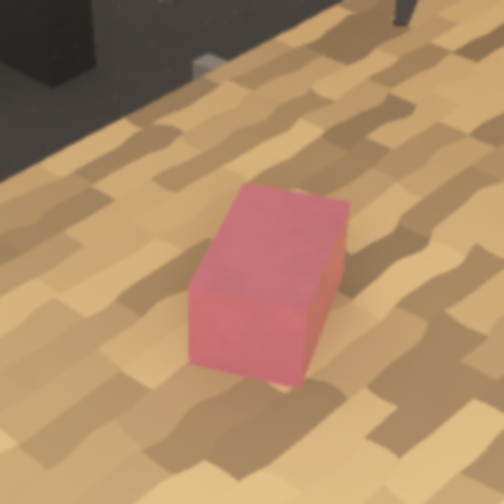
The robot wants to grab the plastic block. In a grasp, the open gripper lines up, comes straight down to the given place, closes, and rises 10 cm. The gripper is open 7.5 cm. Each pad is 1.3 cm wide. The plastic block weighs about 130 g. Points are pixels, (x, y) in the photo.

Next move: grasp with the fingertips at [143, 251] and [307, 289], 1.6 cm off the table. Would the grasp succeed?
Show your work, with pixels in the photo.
Way in: a finger hits the plastic block at [315, 235].
Answer: No.
